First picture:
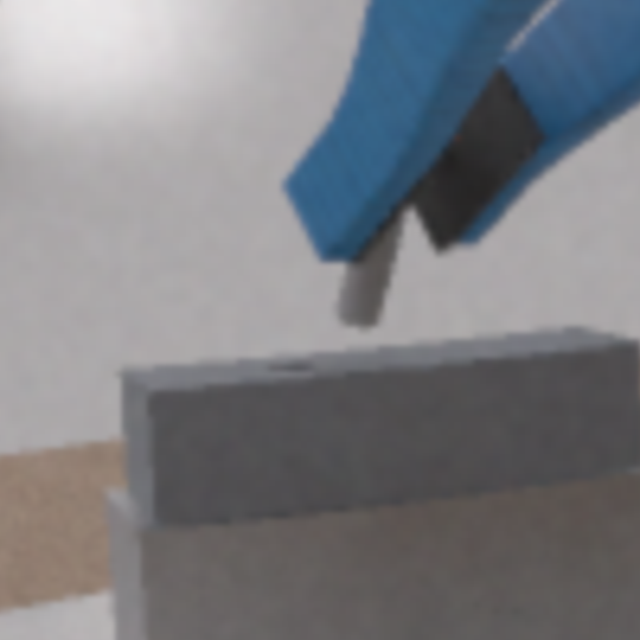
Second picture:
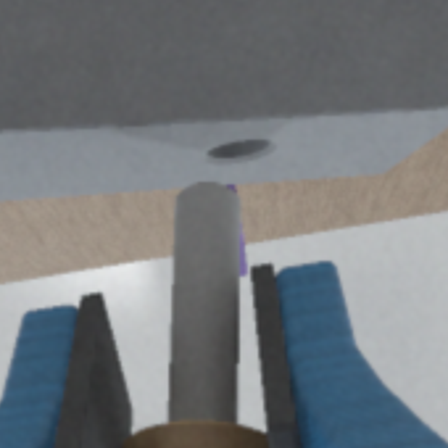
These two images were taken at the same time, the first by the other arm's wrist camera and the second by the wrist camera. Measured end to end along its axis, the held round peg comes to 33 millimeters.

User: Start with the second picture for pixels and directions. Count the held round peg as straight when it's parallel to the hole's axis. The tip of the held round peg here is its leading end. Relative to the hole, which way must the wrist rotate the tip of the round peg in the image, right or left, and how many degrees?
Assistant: Left, 8 degrees

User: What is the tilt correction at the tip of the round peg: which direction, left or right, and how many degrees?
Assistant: Left, 8°

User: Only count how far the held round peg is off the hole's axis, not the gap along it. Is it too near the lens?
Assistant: Yes

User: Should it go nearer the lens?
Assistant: No

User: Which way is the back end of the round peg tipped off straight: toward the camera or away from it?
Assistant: The back end is tipped toward the camera.

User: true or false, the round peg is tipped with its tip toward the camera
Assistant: false

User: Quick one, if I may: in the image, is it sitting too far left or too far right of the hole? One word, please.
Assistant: left

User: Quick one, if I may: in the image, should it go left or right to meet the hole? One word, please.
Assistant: right
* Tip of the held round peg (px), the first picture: (355, 323)
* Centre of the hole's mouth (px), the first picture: (292, 367)
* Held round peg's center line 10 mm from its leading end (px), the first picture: (371, 263)
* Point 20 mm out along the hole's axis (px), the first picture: (286, 243)
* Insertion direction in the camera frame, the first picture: [0.05, 0.99, -0.10]
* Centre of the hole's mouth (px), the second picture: (239, 152)
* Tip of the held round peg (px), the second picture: (207, 194)
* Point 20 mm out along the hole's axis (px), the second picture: (264, 316)
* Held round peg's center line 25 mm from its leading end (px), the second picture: (203, 410)
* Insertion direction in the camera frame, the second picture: [-0.15, -0.98, 0.09]
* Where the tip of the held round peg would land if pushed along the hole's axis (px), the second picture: (197, 128)
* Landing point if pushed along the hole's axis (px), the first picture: (358, 370)
